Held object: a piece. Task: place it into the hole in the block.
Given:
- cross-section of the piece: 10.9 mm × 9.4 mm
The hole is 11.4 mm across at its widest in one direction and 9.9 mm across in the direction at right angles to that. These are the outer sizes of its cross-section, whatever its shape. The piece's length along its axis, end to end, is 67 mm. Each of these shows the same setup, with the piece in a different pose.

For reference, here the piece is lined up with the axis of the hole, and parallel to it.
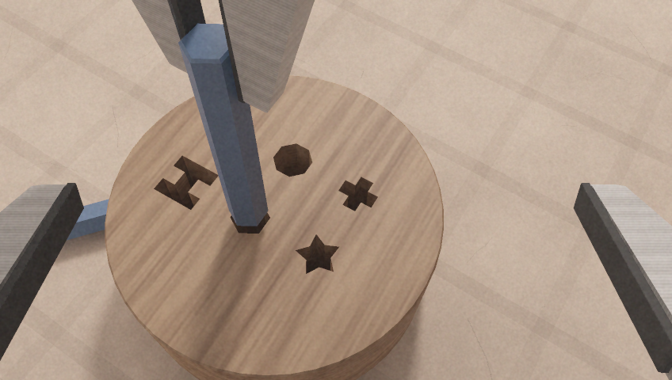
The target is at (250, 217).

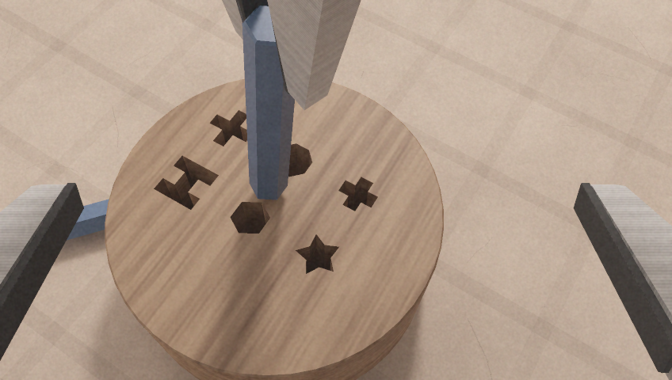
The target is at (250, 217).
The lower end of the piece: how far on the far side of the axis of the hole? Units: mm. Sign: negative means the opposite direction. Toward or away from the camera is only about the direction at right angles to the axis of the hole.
7.5

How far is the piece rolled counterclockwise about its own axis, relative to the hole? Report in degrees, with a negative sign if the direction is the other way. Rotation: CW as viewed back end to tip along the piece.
0

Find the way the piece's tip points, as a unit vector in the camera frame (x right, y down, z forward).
[-0.11, 0.44, 0.89]

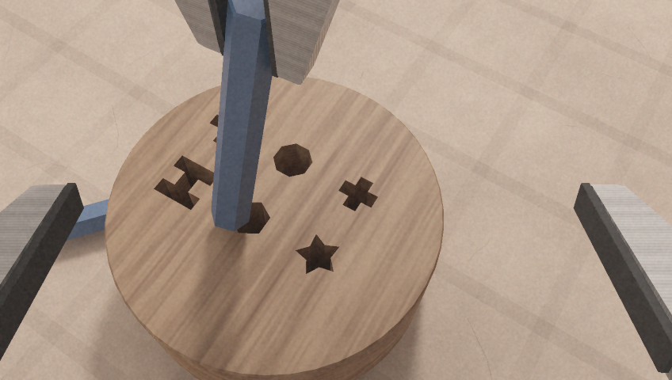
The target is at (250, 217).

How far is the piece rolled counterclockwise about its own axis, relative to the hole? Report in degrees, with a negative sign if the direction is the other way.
-13

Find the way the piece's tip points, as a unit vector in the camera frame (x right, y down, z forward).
[-0.21, 0.64, 0.74]

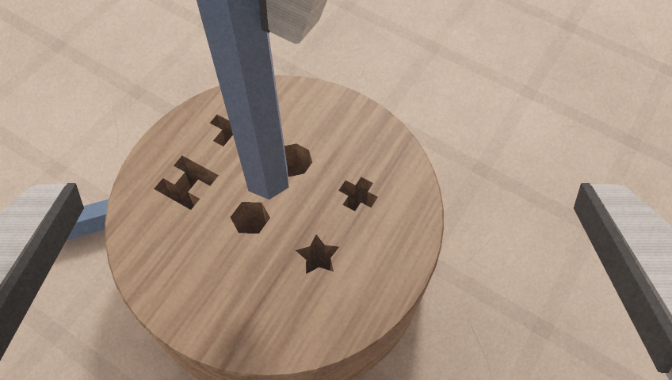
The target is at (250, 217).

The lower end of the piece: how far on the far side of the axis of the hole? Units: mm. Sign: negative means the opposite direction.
-6.2

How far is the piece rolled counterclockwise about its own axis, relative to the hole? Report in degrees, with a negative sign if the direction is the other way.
-24

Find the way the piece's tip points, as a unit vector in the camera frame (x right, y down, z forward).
[0.00, 0.47, 0.88]

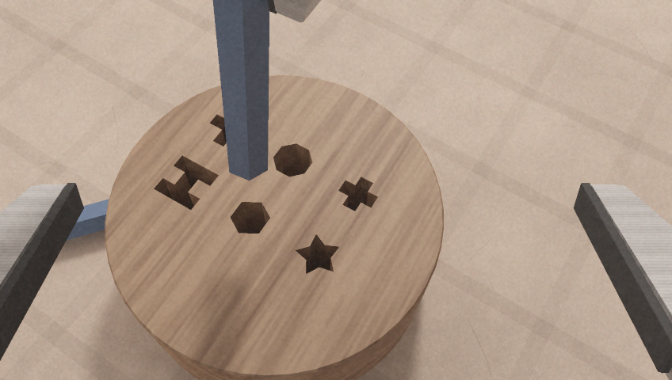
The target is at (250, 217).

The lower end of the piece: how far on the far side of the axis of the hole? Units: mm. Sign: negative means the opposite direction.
2.5

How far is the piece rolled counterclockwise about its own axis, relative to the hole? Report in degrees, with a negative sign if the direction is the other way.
-22

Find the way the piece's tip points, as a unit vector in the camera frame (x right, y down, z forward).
[-0.10, 0.50, 0.86]

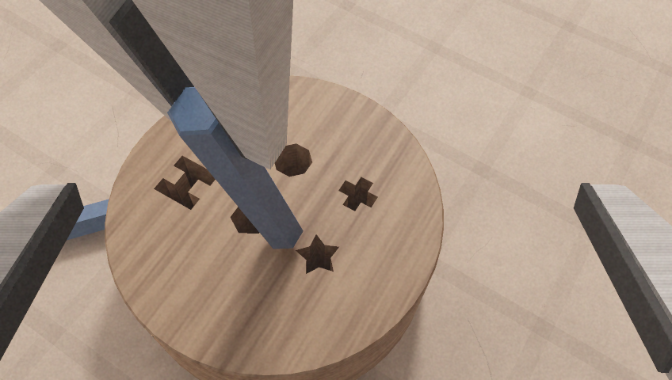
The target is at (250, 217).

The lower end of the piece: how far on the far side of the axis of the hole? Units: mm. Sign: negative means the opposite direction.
-8.5

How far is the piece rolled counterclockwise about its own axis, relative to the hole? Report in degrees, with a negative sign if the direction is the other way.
0

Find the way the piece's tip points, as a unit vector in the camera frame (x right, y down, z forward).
[0.14, 0.38, 0.91]

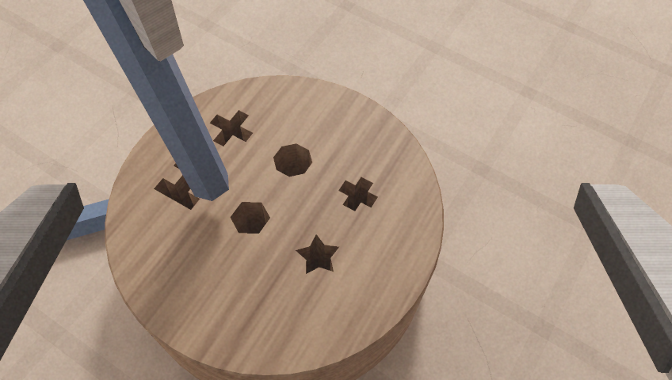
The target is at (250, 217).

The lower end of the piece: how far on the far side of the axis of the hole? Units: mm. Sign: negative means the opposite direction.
7.9

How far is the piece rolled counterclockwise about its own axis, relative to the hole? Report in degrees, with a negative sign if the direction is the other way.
-20

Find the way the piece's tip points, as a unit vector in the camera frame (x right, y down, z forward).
[0.12, 0.56, 0.82]
